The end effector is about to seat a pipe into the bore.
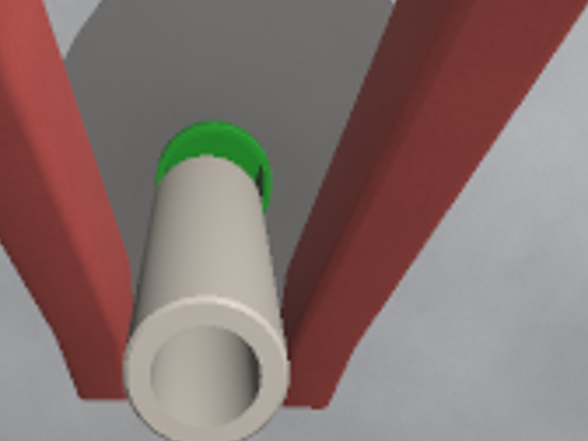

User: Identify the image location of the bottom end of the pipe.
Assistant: (207, 212)
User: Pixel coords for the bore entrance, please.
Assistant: (213, 185)
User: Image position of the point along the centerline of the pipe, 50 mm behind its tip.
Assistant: (206, 287)
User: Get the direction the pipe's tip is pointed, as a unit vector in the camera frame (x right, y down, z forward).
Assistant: [-0.03, -0.50, 0.86]
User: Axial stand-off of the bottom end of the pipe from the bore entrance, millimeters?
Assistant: Can't tell exactly from this far: probably 10 to 37 mm. A closer look would help.
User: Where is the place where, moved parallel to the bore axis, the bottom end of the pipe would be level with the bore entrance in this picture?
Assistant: (207, 180)
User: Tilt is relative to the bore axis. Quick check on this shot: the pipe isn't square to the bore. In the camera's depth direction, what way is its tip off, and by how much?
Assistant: Away from the camera, 1.7°
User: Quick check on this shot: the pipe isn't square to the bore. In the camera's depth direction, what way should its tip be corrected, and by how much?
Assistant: Toward the camera, 1.7°
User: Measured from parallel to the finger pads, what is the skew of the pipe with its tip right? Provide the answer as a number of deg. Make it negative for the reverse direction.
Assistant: -0.6
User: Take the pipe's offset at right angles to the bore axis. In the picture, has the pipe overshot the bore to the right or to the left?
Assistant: It has overshot to the left.
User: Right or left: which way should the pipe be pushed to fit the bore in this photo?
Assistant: It should be pushed to the right.
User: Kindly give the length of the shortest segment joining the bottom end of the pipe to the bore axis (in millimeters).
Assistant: 2.0 mm
